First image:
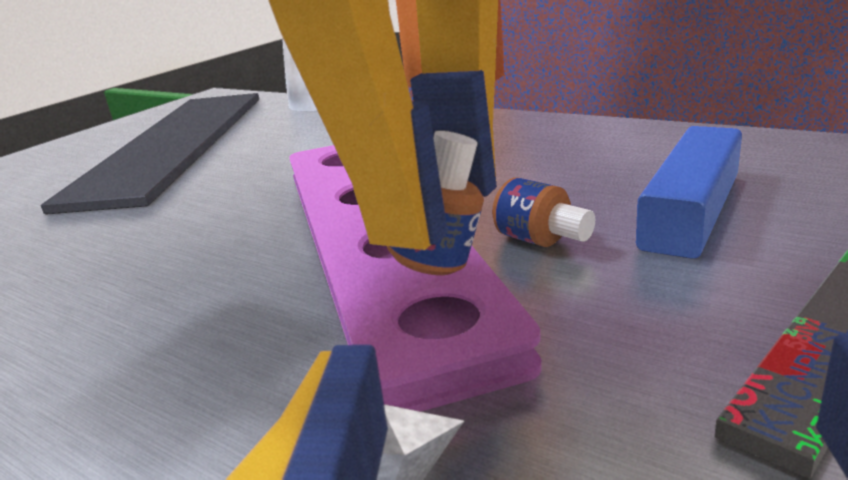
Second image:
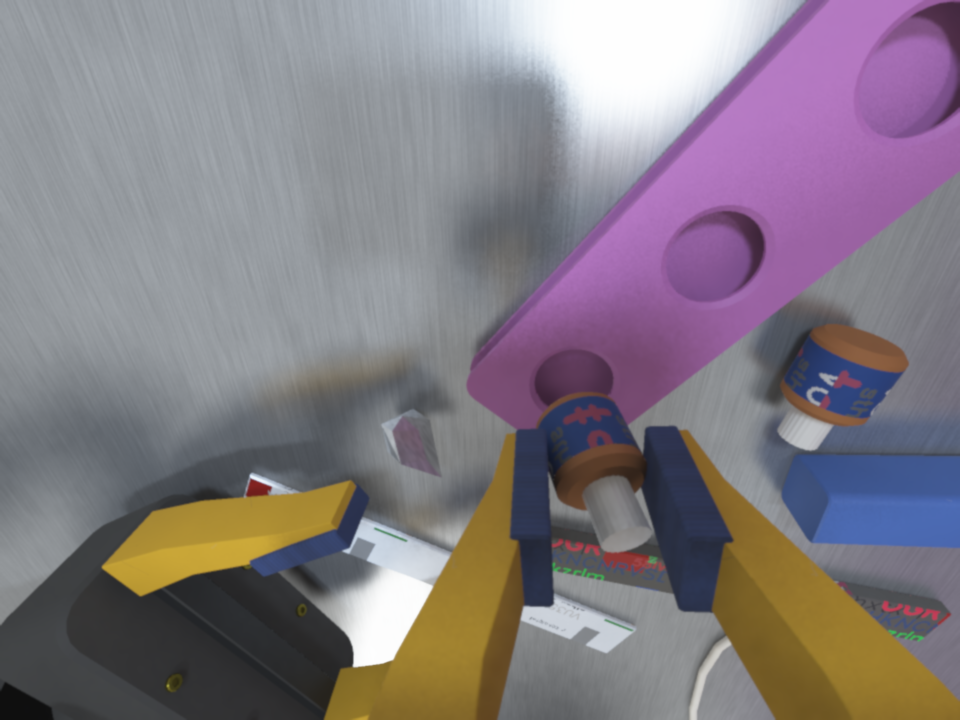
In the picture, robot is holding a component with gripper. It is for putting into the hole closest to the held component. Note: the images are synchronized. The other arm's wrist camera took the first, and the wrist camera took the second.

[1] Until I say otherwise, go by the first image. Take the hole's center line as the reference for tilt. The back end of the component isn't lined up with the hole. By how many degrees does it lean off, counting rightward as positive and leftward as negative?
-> +19°

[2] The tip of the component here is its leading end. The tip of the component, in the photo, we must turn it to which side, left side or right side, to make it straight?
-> right

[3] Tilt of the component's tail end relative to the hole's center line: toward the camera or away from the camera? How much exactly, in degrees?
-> 4° away

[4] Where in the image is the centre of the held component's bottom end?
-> (425, 260)

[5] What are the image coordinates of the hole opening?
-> (438, 311)

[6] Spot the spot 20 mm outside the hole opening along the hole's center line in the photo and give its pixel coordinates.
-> (431, 248)

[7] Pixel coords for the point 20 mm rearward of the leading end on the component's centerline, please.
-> (442, 190)

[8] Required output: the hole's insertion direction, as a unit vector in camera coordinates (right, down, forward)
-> [0.11, 0.89, 0.44]

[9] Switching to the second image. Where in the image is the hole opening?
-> (574, 385)

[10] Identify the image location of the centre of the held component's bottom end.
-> (574, 415)

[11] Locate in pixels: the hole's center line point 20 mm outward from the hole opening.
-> (580, 427)

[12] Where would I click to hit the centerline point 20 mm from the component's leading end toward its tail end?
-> (601, 480)

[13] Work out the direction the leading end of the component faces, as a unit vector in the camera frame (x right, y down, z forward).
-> [-0.16, -0.66, 0.73]

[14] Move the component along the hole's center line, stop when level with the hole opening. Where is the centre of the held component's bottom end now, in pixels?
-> (569, 381)

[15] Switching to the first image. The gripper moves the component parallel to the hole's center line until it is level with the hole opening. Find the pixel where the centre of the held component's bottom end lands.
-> (431, 312)

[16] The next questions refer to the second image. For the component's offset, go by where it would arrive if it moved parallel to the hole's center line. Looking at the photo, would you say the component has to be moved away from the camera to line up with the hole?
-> Yes

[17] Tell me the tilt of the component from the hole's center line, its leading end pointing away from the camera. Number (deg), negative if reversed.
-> -16

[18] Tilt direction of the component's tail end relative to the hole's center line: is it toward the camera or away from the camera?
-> away
